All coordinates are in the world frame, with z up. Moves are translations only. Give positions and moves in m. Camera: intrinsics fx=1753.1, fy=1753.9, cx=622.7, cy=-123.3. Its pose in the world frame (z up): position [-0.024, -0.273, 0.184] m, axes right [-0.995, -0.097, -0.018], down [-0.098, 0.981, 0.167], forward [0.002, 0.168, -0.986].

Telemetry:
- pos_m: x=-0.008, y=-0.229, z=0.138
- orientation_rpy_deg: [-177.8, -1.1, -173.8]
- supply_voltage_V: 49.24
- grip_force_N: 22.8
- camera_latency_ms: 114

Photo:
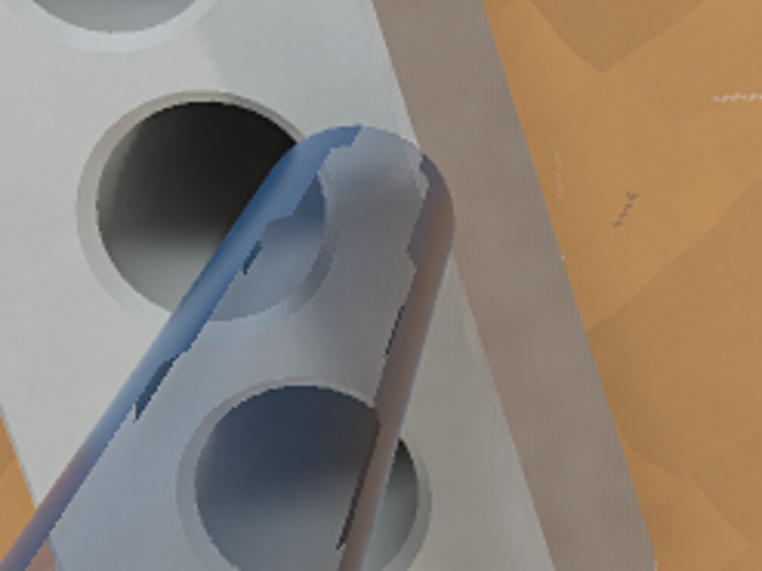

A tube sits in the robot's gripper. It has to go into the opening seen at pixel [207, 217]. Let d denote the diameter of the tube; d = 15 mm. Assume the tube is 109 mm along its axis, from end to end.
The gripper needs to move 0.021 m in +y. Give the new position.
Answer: x=-0.008, y=-0.208, z=0.138
